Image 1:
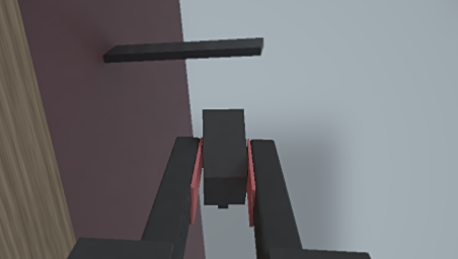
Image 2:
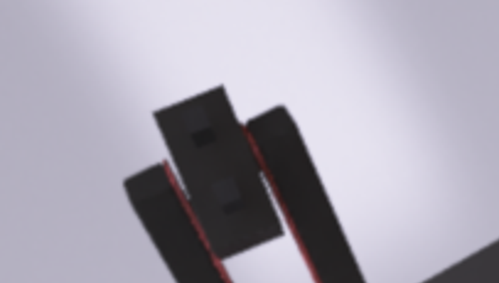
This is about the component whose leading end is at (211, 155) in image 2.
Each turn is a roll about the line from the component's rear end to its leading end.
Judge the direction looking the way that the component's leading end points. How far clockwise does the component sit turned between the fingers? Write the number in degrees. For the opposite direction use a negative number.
-4

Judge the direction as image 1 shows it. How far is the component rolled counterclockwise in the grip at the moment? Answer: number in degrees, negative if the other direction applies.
4

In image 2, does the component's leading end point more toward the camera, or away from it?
Toward
